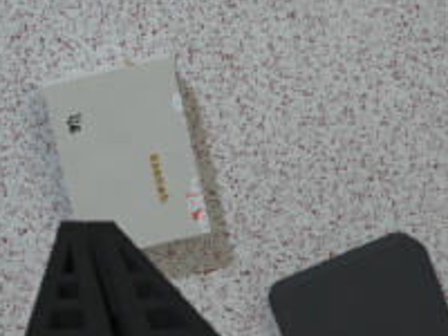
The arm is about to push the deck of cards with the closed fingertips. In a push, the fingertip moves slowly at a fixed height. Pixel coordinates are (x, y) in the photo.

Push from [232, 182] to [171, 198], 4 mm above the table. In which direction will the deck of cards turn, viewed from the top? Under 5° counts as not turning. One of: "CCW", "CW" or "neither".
CW
